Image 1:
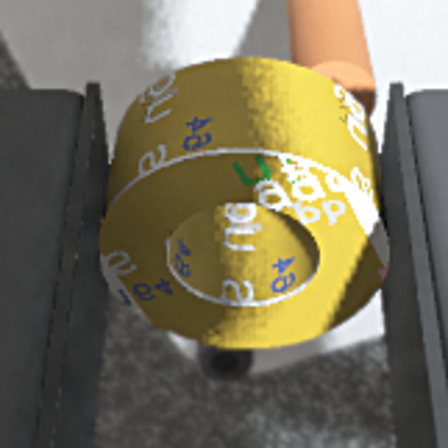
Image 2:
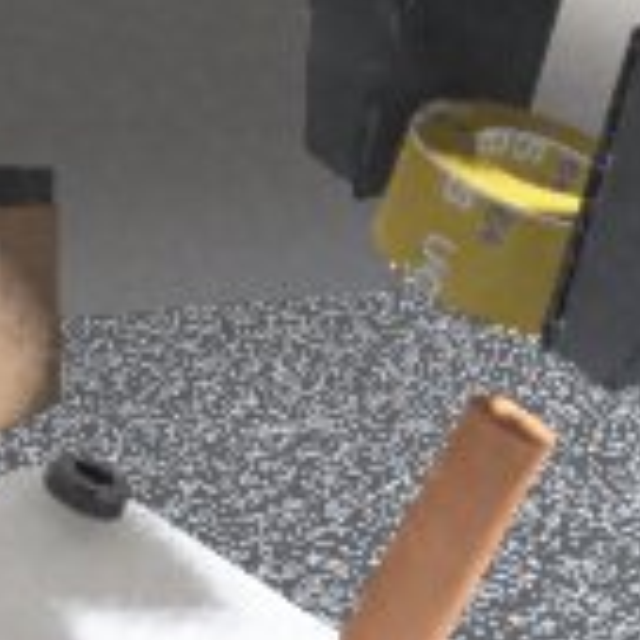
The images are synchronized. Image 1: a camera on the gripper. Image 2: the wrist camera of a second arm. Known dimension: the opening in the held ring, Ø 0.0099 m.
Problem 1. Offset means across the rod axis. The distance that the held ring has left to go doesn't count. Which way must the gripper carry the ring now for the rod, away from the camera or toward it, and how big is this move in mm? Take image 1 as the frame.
Away from the camera, 1 mm.
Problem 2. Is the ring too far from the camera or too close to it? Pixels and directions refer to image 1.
Too close to the camera, by 1 mm.
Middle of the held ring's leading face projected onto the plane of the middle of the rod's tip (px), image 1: (246, 94)
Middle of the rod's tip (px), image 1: (335, 98)
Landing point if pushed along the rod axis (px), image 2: (449, 366)
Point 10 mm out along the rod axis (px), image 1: (346, 178)
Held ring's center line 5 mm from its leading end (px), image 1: (244, 210)
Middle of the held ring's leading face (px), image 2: (500, 273)
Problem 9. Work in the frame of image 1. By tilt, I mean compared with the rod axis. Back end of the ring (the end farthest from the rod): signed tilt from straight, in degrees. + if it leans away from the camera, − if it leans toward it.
11°
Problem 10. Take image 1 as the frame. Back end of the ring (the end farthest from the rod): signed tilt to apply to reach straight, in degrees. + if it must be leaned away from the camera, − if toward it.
-11°
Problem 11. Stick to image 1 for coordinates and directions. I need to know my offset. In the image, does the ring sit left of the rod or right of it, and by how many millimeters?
Left of it, 7 mm
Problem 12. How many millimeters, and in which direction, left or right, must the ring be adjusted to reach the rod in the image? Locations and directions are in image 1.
7 mm, right
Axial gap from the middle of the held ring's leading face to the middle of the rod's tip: 8 mm
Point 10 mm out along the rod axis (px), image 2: (580, 296)
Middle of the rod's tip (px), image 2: (512, 419)
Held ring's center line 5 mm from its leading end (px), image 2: (523, 210)
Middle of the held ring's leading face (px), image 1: (246, 154)
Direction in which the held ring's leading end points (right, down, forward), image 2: [-0.32, 0.88, 0.34]
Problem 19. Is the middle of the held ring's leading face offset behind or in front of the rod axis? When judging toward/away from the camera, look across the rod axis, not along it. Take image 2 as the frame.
Behind
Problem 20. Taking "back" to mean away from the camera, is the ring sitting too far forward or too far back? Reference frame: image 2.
too far back
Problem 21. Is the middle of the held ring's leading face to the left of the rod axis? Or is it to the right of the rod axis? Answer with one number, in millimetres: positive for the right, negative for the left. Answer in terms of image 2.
-6
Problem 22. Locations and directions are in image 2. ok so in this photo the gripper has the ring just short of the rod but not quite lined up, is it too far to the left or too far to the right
too far to the left
